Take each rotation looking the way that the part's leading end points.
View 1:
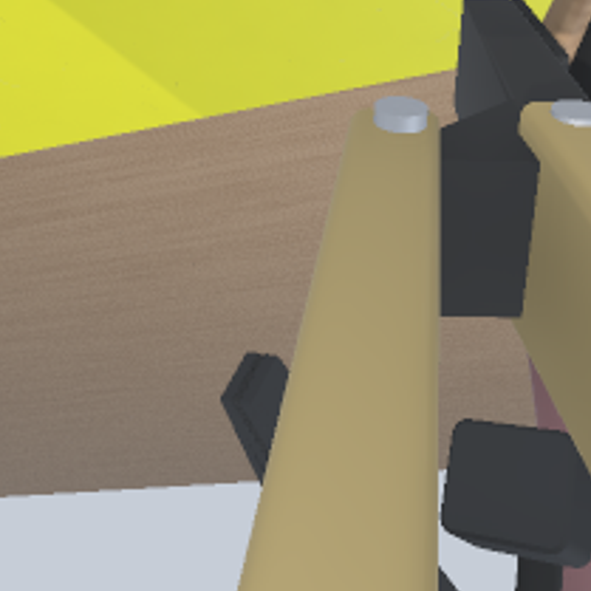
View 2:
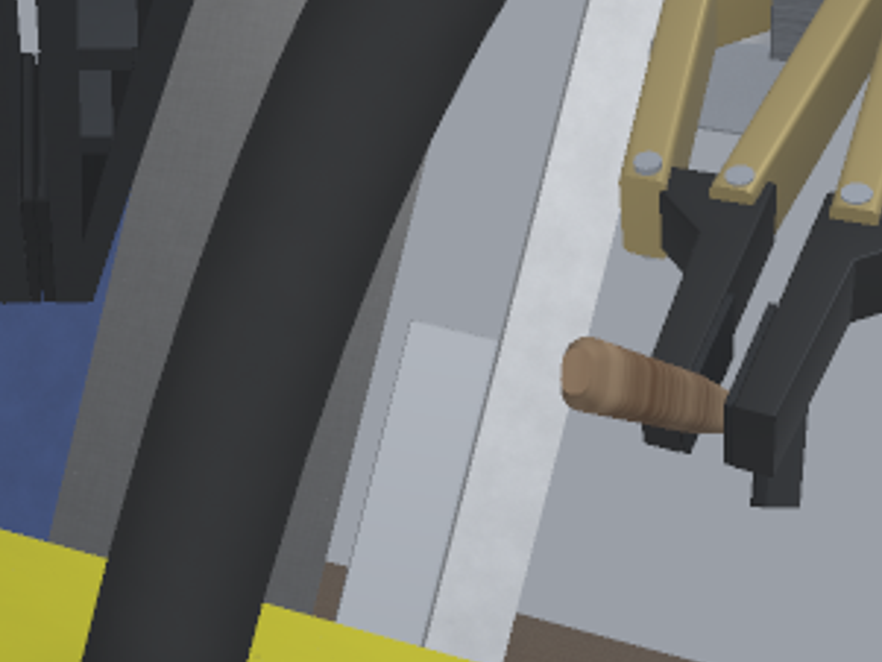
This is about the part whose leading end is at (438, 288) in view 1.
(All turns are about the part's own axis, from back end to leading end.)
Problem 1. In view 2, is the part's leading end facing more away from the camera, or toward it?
Toward
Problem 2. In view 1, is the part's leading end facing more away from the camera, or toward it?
Away
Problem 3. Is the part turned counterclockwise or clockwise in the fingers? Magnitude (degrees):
9° clockwise
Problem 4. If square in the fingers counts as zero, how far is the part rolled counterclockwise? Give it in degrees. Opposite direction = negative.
-9
